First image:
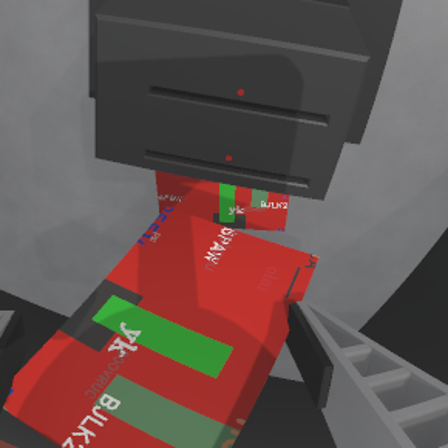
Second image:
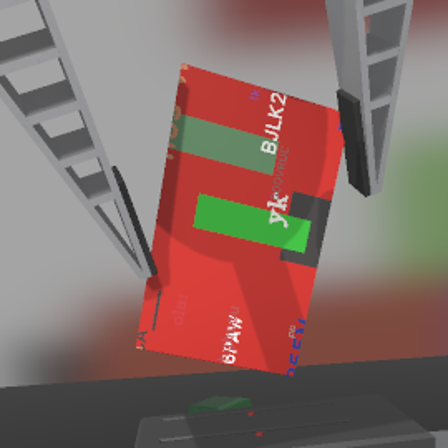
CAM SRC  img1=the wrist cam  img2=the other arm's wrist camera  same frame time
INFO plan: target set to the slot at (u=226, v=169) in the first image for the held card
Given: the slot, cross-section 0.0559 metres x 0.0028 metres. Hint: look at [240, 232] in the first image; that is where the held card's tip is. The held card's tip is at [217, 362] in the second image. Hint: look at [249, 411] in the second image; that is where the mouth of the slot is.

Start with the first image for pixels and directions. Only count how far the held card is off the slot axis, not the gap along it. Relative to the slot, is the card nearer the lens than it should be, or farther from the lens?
Farther
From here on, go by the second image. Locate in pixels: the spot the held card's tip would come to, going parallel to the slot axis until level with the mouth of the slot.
[221, 404]
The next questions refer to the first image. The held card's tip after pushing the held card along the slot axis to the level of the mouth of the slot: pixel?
[244, 202]
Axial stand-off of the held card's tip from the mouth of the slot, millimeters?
14.5 mm
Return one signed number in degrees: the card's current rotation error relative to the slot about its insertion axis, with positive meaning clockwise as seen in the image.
-5
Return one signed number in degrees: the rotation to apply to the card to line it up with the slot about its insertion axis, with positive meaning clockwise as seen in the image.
5
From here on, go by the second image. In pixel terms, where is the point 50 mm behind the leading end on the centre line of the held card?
[246, 209]
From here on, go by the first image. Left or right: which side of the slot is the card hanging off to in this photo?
right
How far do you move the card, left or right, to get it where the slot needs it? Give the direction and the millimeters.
7.7 mm left
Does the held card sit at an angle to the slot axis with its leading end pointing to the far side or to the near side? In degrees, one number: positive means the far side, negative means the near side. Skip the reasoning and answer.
0
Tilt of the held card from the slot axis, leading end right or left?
Right
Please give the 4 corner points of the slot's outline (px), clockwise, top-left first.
[144, 150], [309, 179], [306, 186], [144, 156]
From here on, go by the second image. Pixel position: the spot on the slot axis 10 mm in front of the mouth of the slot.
[247, 380]
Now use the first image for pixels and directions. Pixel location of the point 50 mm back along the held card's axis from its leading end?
[163, 351]
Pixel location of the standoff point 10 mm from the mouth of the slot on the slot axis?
[222, 188]
